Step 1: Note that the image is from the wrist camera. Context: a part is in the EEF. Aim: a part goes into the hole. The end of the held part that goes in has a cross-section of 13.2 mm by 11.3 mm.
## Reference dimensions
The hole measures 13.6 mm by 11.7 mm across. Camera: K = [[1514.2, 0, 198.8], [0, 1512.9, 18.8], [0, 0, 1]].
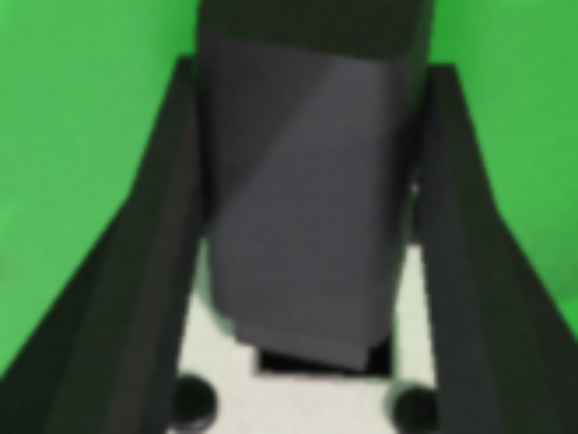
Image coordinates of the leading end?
x=310, y=310
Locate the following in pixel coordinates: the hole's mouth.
x=326, y=325
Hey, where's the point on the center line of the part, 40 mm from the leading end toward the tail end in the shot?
x=315, y=55
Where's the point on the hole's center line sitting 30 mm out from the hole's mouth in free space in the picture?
x=333, y=146
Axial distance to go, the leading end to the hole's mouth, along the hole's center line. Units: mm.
1.6 mm
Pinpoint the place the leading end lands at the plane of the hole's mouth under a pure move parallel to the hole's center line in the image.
x=310, y=318
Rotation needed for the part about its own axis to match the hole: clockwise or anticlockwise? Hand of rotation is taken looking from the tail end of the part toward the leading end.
anticlockwise
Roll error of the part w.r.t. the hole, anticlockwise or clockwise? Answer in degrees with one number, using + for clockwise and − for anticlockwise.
+11
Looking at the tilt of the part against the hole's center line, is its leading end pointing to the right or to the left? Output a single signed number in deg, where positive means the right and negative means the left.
0
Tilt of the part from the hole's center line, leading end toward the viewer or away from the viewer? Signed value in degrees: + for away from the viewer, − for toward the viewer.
0
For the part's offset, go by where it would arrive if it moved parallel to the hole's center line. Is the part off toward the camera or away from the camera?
away from the camera
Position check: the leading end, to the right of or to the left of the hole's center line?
left
